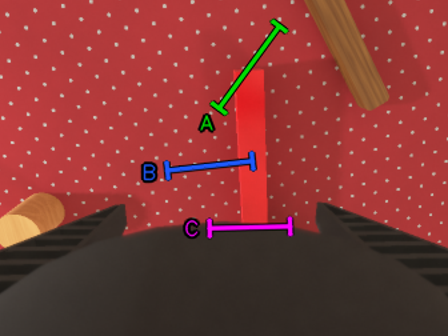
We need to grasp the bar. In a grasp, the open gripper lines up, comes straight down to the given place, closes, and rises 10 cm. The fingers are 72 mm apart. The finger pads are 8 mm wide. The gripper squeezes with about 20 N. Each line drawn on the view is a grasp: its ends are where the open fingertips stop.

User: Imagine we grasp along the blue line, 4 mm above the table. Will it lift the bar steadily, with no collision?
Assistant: No
